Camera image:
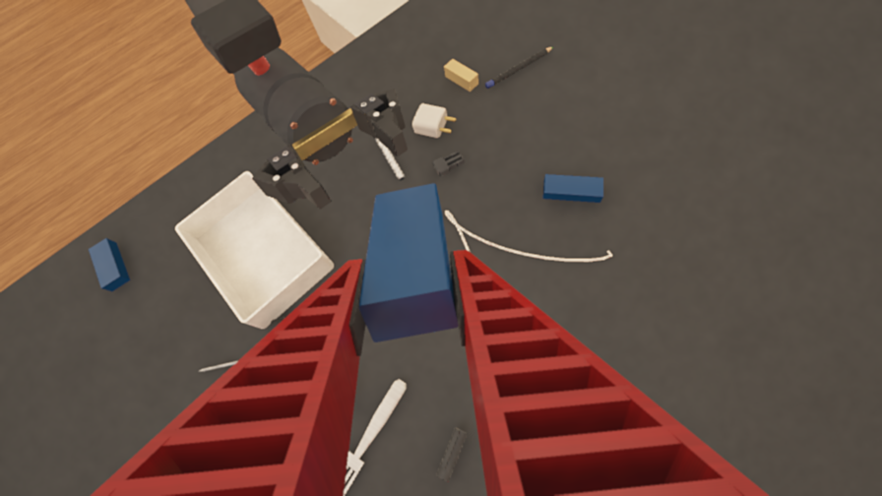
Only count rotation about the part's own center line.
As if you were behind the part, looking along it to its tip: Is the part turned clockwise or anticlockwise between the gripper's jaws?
anticlockwise

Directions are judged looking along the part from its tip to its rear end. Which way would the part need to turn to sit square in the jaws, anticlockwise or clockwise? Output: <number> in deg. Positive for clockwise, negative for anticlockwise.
-7

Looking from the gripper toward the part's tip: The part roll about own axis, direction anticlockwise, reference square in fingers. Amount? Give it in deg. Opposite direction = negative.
7
